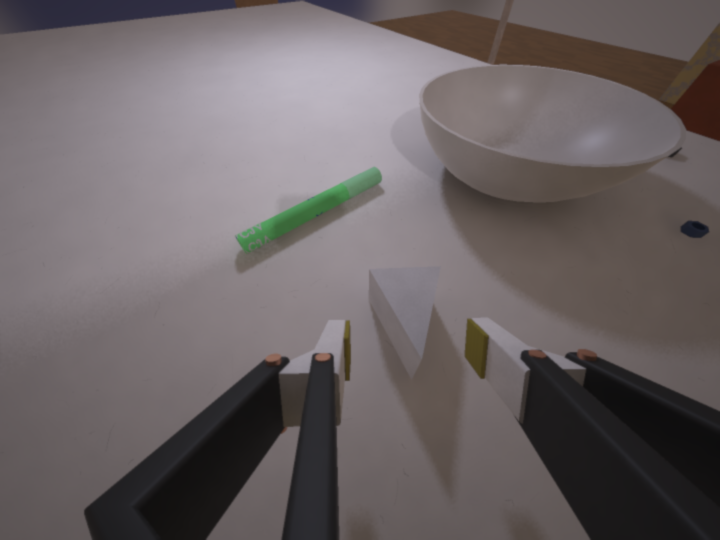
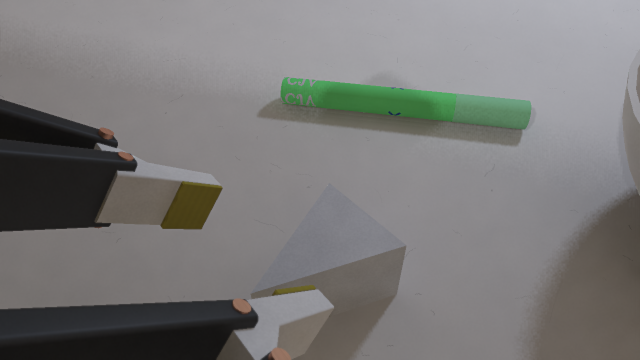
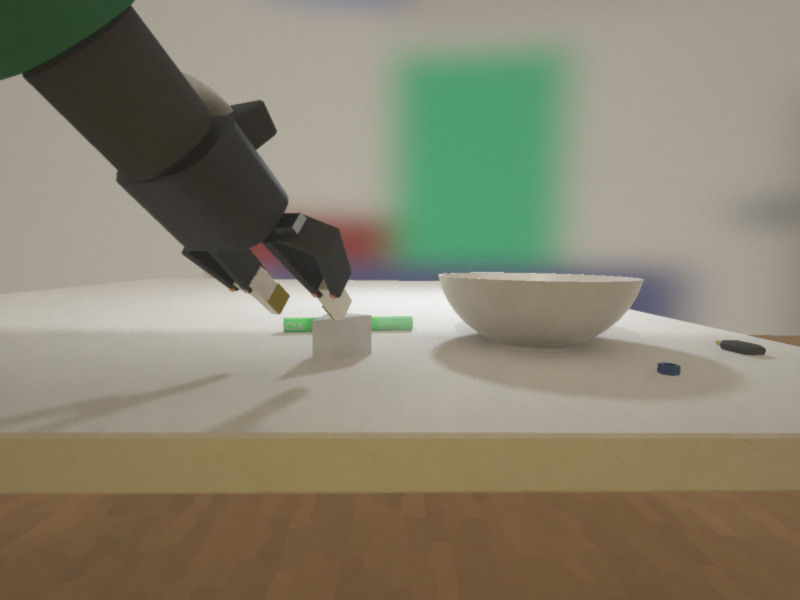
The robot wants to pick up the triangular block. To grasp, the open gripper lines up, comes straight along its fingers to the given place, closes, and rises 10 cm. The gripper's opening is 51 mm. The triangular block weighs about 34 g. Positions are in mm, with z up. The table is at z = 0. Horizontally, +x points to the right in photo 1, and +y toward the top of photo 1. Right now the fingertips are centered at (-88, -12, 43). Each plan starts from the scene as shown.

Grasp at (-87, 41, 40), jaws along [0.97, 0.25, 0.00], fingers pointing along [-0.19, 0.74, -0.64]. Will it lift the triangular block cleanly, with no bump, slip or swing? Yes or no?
No

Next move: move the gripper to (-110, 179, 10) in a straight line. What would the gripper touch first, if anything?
The triangular block

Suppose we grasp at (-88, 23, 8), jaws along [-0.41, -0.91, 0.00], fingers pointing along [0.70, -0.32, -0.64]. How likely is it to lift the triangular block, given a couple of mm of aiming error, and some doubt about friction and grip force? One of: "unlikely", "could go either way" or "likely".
could go either way

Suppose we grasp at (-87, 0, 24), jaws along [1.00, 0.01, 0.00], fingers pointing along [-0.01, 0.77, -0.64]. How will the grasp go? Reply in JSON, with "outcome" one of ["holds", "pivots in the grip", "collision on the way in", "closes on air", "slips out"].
{"outcome": "holds"}

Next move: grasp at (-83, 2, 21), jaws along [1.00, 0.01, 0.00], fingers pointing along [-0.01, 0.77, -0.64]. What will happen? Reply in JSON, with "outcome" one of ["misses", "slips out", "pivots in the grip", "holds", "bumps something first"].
{"outcome": "holds"}

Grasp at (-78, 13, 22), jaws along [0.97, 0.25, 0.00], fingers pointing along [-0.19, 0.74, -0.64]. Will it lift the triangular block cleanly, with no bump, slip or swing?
Yes

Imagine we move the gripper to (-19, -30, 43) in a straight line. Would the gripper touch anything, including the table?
No

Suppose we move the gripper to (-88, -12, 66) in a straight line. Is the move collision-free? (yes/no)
yes

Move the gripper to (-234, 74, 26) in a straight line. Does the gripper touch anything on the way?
Yes
